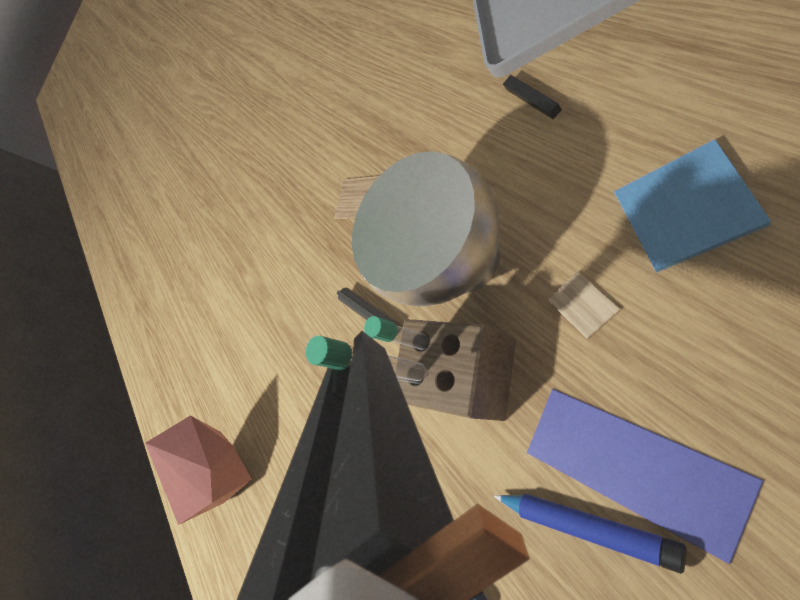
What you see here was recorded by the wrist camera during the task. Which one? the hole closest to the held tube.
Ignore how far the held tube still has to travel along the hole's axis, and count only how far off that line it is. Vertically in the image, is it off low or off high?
High
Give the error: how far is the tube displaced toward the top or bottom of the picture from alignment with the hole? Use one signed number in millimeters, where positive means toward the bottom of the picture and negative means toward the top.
-1.5 mm
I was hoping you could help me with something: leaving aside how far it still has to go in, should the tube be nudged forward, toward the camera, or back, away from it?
back
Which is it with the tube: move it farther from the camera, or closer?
Move it farther from the camera, 1.9 mm.
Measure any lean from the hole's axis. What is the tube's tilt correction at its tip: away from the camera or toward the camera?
The tip needs 2° toward the camera.
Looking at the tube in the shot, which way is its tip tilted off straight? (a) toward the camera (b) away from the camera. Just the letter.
b
